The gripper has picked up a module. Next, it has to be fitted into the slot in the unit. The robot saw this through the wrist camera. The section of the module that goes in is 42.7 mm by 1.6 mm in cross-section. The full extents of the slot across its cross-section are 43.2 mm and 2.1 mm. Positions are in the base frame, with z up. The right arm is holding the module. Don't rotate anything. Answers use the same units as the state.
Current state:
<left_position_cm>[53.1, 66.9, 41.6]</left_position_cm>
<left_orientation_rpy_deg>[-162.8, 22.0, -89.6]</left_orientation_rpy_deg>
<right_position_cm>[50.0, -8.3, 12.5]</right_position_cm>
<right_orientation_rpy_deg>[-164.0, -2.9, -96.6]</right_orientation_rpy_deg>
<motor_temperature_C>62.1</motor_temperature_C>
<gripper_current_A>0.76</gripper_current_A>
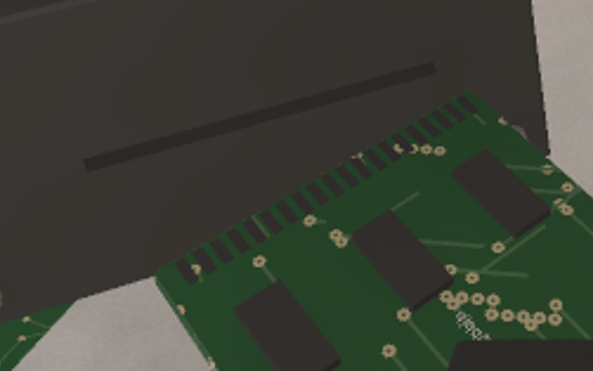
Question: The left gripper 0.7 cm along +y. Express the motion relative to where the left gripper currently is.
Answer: [0.0, 0.7, 0.0]
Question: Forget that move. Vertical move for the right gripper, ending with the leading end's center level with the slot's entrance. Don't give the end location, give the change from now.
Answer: [0.0, 0.0, -1.1]
